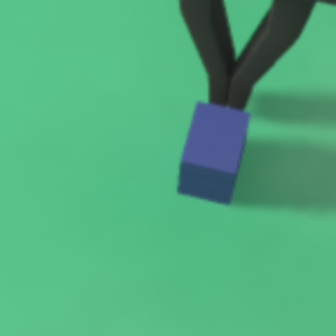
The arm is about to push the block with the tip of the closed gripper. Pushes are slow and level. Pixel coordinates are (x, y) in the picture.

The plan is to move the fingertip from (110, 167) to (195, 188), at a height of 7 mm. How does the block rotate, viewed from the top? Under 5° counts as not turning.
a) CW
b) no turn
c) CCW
c

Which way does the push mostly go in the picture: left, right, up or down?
right
